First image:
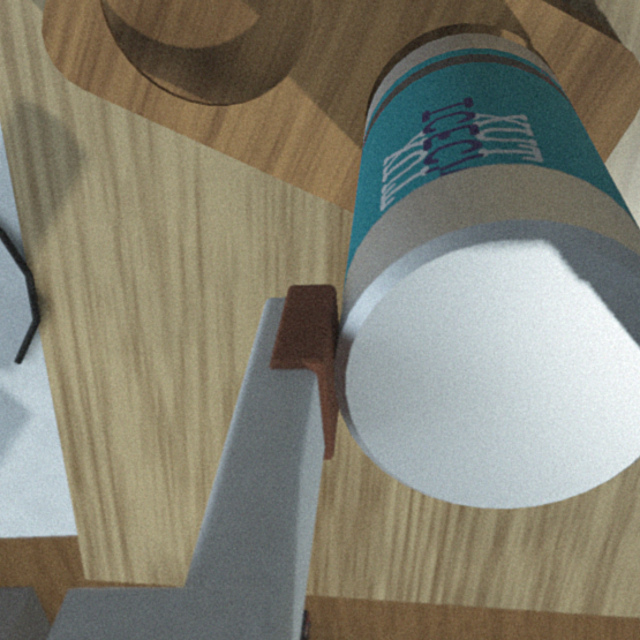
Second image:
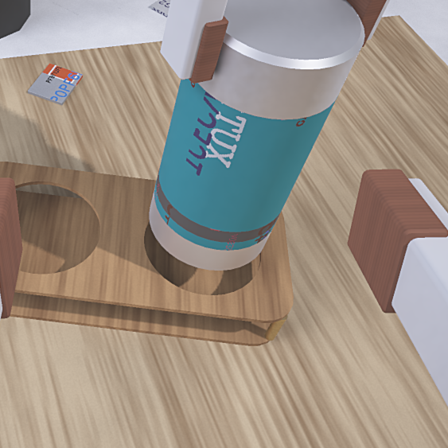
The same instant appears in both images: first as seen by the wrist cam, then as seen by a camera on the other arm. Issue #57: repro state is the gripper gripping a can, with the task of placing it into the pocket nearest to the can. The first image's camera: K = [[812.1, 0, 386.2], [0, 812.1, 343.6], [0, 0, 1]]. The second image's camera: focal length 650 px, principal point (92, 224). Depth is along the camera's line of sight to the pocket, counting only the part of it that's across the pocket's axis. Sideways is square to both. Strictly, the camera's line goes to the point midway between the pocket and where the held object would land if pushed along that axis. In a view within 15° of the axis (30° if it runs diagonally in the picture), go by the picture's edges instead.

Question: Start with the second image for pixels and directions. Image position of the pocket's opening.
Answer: (202, 245)
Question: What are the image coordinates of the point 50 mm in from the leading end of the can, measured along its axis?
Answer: (234, 148)
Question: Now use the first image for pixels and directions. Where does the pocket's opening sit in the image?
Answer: (464, 127)
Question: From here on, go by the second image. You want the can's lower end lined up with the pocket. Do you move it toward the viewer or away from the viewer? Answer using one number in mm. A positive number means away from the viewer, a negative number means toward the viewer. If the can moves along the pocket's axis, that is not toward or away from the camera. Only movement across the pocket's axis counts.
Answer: -1.3
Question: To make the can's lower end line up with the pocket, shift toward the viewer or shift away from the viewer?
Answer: Toward
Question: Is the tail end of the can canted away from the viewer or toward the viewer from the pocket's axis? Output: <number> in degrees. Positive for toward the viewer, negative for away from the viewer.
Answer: 0.2
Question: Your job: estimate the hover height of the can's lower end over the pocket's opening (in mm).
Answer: 14.2 mm
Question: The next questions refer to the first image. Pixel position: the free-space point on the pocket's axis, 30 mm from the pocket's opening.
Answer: (470, 165)
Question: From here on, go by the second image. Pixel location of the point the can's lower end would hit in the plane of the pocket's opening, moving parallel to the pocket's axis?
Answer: (200, 242)
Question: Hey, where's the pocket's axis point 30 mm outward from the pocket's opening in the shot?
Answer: (216, 205)
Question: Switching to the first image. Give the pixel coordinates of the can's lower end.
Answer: (467, 138)
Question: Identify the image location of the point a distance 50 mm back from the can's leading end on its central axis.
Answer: (480, 215)
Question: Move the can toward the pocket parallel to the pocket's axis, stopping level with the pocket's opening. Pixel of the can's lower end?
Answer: (464, 121)
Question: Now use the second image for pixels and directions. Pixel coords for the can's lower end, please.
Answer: (207, 224)
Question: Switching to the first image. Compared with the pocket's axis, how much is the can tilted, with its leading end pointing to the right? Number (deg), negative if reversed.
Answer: 0.1
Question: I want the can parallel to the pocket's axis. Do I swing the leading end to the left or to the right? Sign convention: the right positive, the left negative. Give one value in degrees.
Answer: -0.1
